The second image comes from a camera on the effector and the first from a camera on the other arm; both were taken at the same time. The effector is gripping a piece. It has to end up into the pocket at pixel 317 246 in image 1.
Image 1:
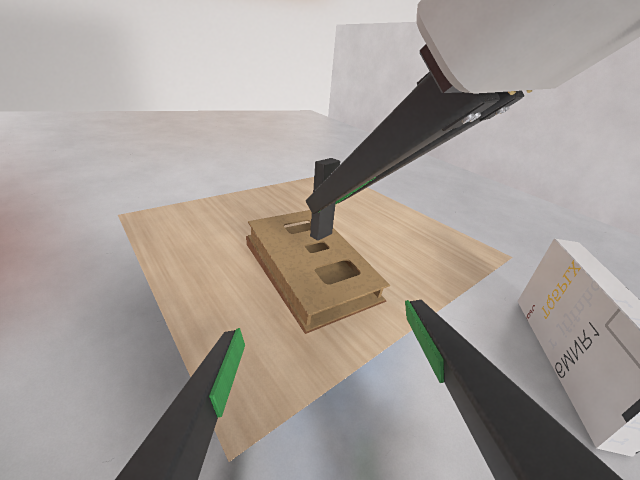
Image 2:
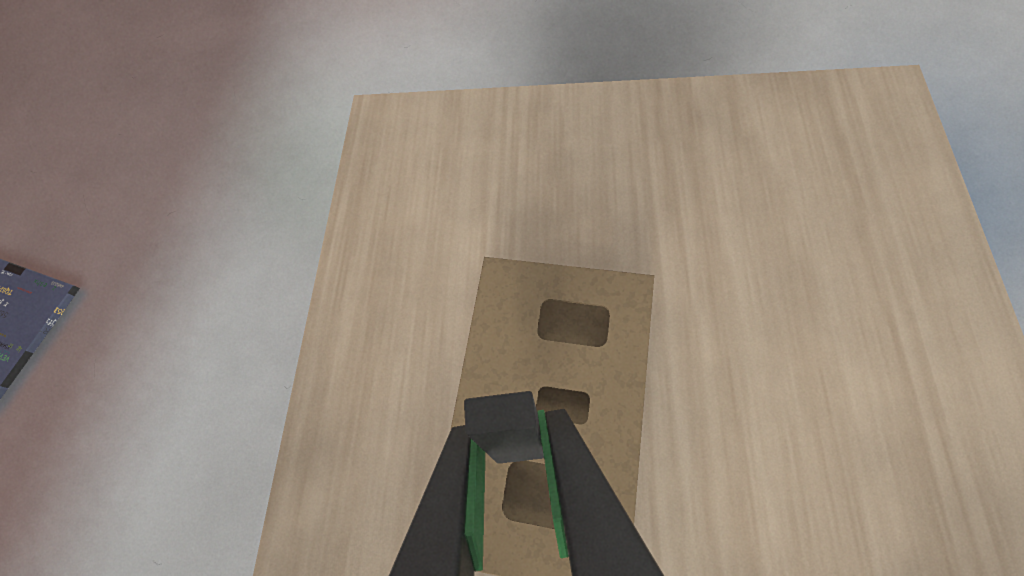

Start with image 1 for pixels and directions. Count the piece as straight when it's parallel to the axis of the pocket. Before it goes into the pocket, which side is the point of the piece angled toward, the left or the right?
It's angled toward the right.

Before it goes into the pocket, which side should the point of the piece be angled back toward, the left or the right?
It should be angled back toward the left.

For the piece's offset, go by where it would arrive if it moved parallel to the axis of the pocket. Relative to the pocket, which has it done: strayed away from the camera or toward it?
toward

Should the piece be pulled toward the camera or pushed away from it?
pushed

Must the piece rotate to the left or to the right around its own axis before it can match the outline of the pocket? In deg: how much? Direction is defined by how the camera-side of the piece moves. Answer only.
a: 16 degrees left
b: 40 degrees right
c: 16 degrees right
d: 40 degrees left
a

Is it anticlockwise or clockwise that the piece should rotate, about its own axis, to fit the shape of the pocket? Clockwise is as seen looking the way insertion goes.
clockwise

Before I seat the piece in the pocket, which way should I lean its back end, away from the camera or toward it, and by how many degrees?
Toward the camera, by 5 degrees.
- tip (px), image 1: (321, 235)
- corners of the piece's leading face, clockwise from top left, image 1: (309, 236), (324, 229), (332, 234), (317, 241)
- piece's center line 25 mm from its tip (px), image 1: (323, 205)
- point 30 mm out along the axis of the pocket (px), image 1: (321, 218)
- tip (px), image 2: (519, 447)
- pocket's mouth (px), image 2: (562, 404)
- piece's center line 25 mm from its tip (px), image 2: (512, 435)
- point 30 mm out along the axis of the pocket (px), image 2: (560, 394)
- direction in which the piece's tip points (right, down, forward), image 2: [0.11, 0.42, 0.90]
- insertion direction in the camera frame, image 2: [0.13, 0.34, 0.93]
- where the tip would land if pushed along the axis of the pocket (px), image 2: (526, 450)
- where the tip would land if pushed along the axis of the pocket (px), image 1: (316, 263)
